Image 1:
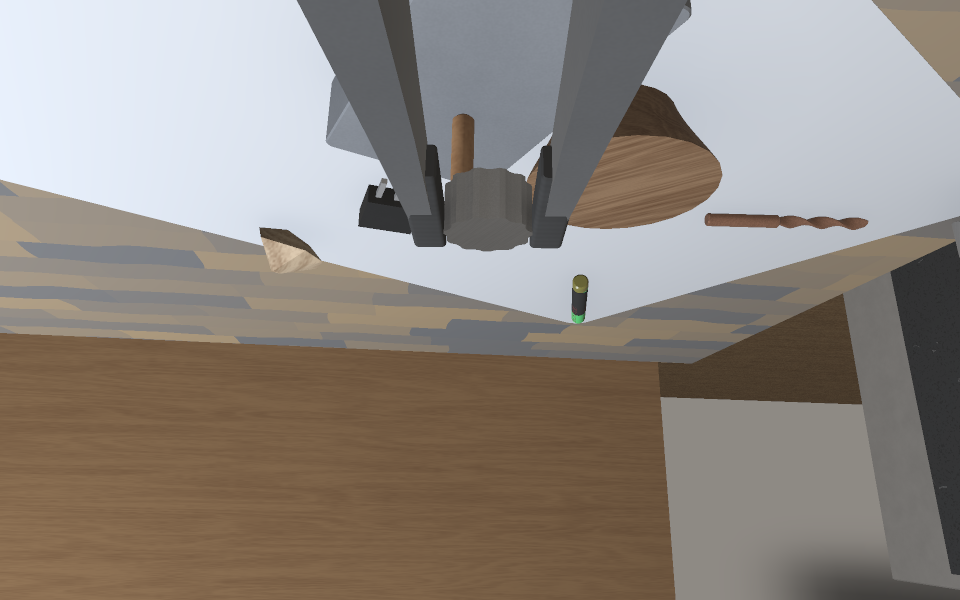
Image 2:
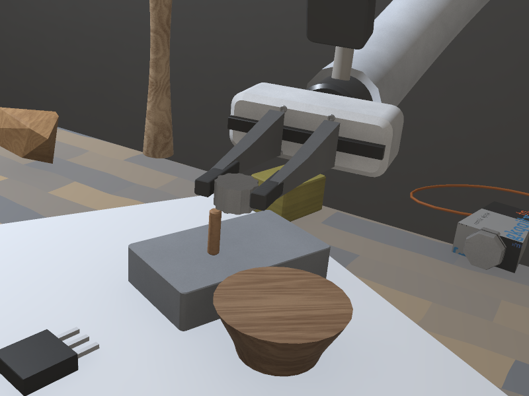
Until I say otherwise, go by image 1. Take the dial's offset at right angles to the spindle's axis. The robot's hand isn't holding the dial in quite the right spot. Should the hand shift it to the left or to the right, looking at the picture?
It should shift it to the left.
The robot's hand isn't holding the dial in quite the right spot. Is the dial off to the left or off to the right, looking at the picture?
It's off to the right.
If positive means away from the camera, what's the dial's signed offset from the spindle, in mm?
-8.5 mm
